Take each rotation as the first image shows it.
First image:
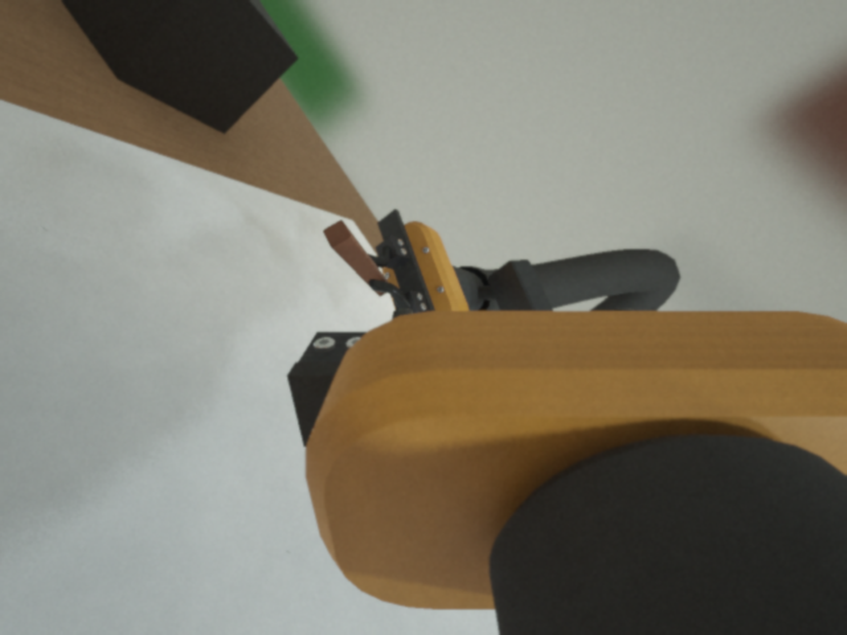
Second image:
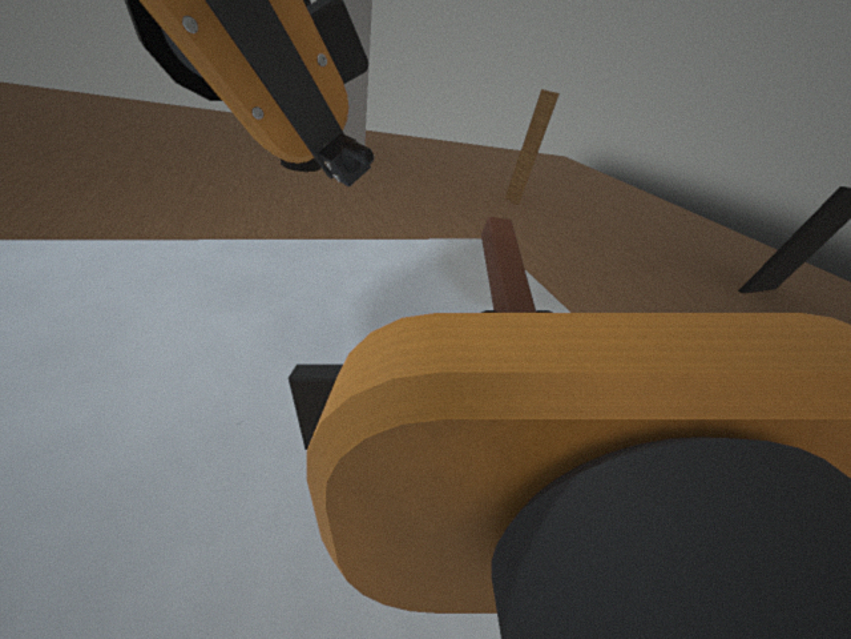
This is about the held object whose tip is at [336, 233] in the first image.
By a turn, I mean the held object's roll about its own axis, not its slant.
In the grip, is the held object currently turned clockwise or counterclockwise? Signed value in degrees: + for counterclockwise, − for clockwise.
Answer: 9
